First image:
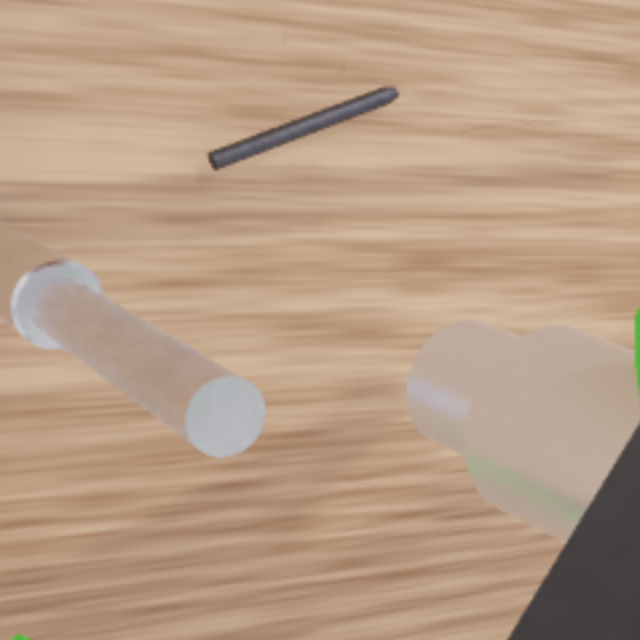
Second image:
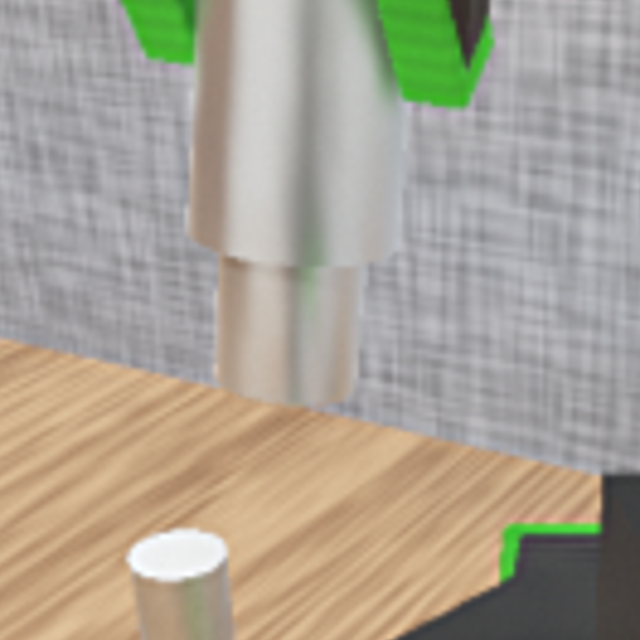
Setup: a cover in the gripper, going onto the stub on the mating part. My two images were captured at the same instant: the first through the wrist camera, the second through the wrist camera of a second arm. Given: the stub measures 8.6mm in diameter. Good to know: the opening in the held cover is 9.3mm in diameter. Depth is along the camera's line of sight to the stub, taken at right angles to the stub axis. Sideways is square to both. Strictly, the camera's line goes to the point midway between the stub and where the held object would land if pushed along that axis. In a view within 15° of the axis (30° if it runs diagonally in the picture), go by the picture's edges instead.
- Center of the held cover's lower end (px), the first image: (458, 380)
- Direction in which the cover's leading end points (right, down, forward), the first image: [-0.65, -0.23, 0.72]
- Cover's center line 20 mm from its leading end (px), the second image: (297, 175)
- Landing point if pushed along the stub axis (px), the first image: (428, 367)
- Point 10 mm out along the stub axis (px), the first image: (263, 442)
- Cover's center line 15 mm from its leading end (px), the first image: (547, 421)
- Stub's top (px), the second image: (177, 554)
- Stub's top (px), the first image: (226, 416)
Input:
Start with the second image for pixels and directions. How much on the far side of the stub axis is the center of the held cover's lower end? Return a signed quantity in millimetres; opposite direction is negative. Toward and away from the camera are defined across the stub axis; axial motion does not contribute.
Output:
20.8
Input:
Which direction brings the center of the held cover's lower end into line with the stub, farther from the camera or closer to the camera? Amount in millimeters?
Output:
20.8 mm closer
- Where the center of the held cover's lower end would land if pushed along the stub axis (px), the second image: (290, 442)
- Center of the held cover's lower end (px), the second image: (285, 381)
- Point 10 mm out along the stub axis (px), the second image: (164, 452)
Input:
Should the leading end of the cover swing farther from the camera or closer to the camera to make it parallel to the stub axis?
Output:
Farther
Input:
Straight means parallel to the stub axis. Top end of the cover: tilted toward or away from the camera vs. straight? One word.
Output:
away
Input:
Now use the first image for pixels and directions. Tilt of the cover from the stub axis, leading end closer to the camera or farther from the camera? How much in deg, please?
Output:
8 deg closer
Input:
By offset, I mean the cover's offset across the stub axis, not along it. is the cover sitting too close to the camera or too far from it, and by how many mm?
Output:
too far from the camera, 18.7 mm
